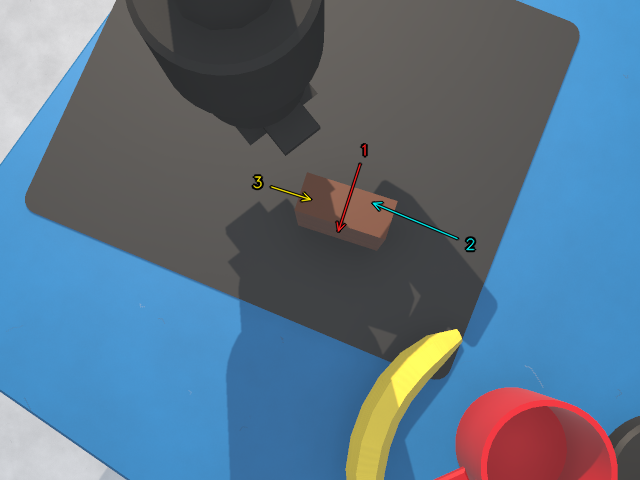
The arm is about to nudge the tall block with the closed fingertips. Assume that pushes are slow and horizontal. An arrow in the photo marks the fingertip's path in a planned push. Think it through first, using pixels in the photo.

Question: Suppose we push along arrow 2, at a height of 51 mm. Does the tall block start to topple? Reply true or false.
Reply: Center of mass: (344, 214)
Path: (457, 238) to (373, 203)
The push is 51 mm up, and the edge of the base is 28 mm past the center of mass.
Tipping takes table friction over about 0.5, and most tables have less.
Answer: false
